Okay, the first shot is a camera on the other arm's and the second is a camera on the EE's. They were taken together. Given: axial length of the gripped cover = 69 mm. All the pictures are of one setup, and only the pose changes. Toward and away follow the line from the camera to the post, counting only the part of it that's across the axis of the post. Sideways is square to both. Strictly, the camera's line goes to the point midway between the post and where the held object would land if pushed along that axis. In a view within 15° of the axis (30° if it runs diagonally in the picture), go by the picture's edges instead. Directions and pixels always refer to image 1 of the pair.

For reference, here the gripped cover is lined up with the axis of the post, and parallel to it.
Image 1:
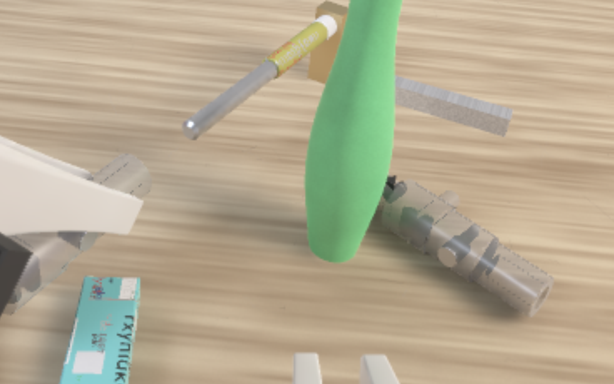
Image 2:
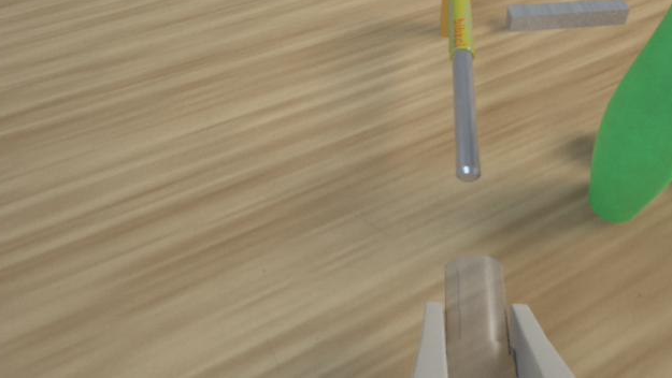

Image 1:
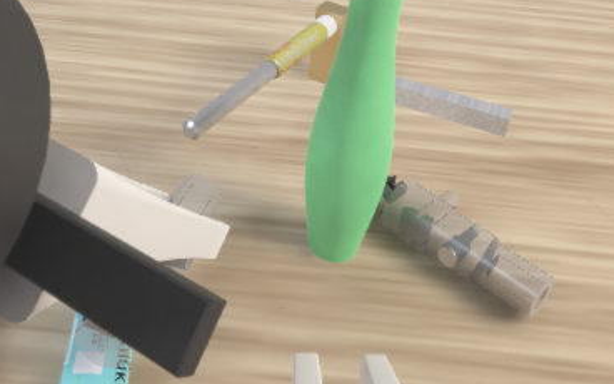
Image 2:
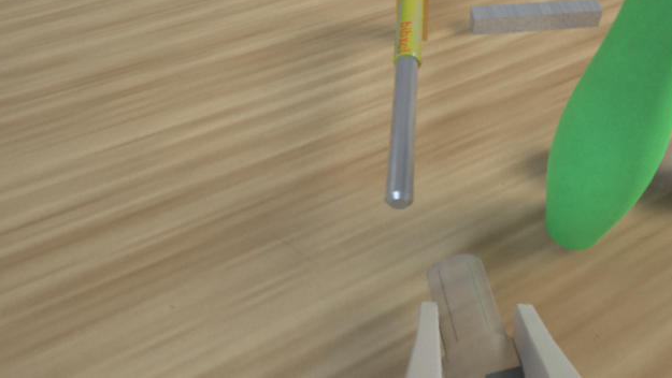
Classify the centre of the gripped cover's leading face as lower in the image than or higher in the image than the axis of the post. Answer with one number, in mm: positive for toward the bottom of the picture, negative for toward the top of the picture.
19
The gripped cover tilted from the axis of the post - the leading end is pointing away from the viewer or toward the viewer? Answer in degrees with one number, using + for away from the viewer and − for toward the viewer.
10

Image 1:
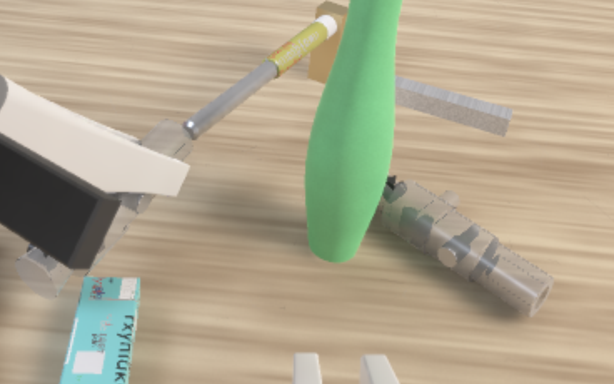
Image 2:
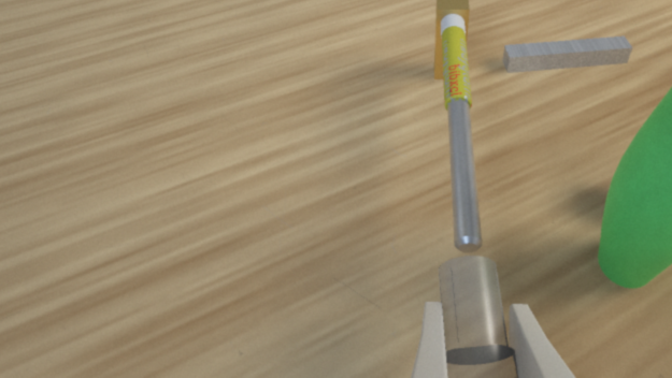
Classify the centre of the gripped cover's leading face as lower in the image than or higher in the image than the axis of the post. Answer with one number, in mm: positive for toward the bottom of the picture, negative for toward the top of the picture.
-1

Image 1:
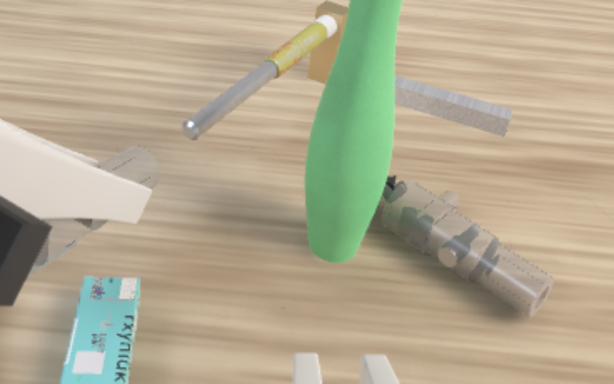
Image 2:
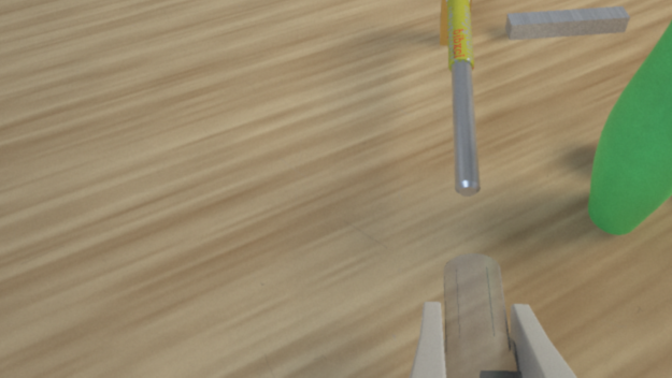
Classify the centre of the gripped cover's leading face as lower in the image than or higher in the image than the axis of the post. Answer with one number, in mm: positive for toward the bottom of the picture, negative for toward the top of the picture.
0
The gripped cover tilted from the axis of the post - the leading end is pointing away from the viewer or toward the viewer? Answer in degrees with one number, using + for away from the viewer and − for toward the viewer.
8

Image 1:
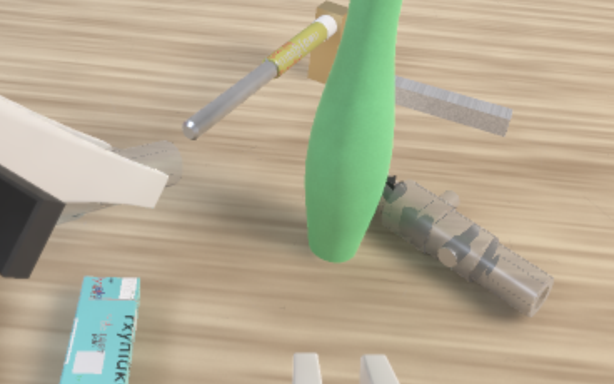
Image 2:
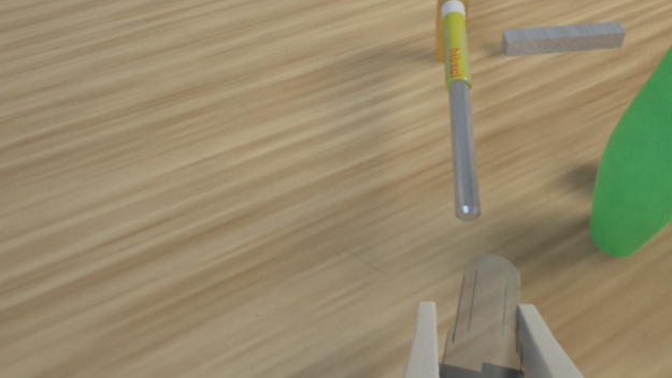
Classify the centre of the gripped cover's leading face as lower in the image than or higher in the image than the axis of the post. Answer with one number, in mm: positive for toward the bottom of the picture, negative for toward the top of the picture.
4
